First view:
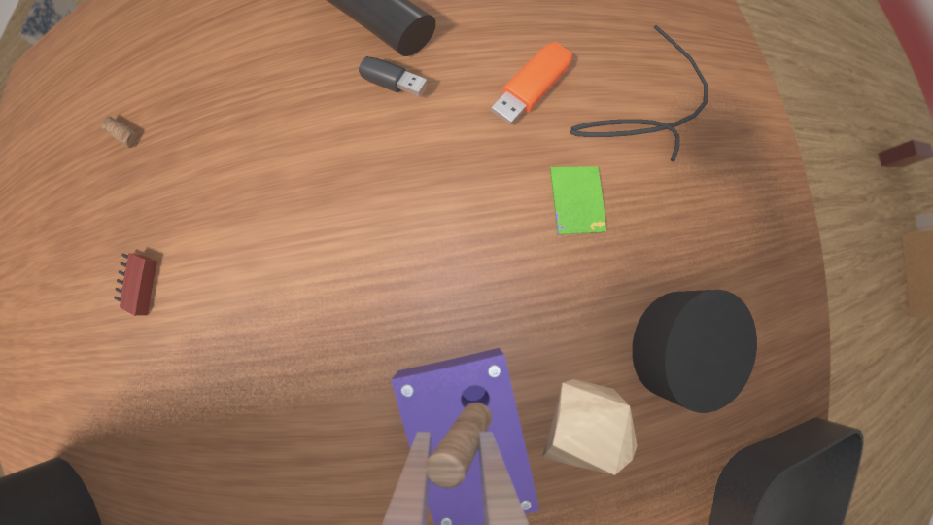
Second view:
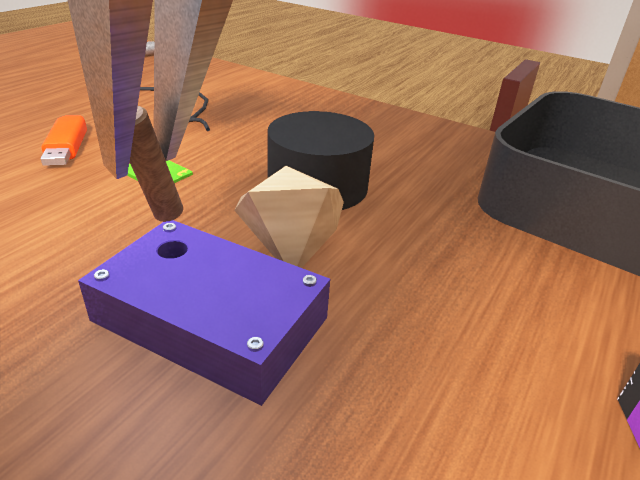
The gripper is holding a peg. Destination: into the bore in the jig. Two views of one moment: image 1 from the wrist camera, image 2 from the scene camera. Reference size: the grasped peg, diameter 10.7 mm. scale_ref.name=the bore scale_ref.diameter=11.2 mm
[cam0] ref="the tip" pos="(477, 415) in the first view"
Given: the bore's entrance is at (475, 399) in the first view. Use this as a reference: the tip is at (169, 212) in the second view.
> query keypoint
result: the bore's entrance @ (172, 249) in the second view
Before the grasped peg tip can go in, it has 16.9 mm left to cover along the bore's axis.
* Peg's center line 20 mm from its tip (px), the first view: (464, 438)
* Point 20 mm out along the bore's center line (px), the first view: (478, 414)
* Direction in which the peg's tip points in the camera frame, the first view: [0.23, 0.02, 0.97]
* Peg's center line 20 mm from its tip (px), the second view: (151, 170)
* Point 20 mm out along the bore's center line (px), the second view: (166, 203)
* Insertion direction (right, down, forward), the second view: [-0.05, 0.81, 0.58]
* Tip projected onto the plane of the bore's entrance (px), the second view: (174, 250)
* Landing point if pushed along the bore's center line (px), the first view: (475, 402)
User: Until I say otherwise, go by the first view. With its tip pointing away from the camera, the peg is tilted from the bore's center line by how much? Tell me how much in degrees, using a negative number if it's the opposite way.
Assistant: -1
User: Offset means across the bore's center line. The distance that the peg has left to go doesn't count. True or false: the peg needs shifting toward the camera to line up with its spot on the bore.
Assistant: True
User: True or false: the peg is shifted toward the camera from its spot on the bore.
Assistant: False
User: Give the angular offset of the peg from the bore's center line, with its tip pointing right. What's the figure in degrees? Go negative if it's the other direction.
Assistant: +15
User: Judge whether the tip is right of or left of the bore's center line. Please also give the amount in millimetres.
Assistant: 0 mm
